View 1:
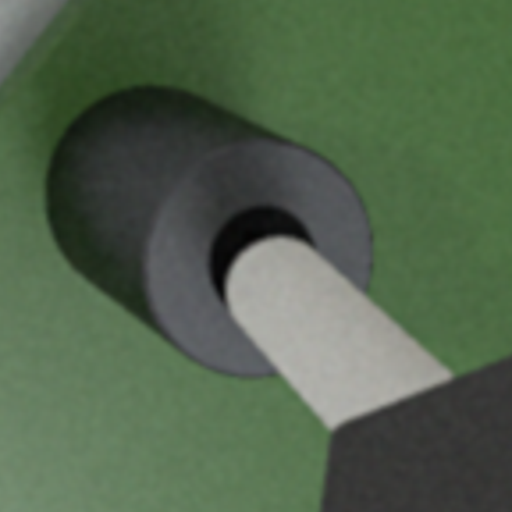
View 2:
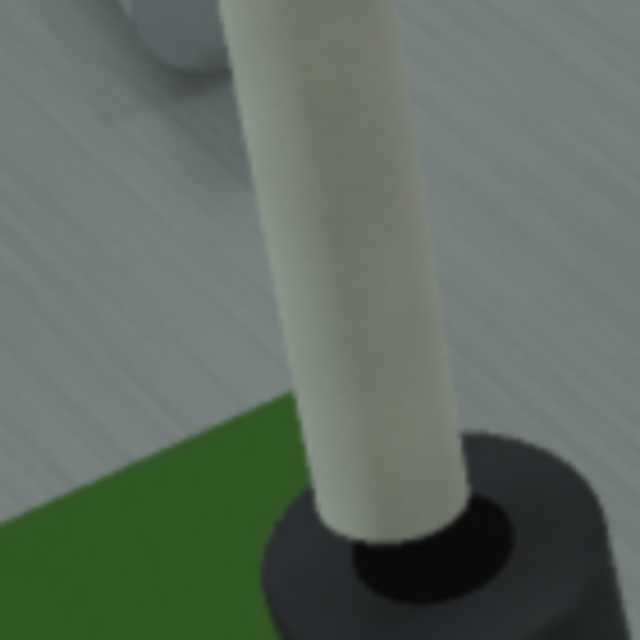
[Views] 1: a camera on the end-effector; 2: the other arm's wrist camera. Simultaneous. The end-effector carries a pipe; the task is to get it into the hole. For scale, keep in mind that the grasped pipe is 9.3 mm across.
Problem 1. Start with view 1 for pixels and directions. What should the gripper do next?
Tilt the pipe's back end 8° to the right, pivoting on its tip. Move the pipe 1.8 mm toward the top of the picture. Then guide it straight in.
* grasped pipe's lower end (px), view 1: (279, 290)
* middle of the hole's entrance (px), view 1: (262, 261)
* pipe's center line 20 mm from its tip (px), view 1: (330, 342)
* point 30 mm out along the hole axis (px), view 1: (392, 341)
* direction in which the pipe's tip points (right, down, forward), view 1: [-0.34, -0.31, 0.89]
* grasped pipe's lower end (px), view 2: (392, 497)
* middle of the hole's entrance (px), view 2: (433, 545)
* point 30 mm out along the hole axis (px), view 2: (320, 151)
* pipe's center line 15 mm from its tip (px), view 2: (356, 285)
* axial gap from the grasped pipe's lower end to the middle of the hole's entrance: 4.0 mm
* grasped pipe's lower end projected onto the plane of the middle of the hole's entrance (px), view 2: (406, 543)
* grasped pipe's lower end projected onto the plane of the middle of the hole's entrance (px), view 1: (263, 280)
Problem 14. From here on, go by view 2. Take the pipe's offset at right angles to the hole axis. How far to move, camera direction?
0.8 mm toward the camera.
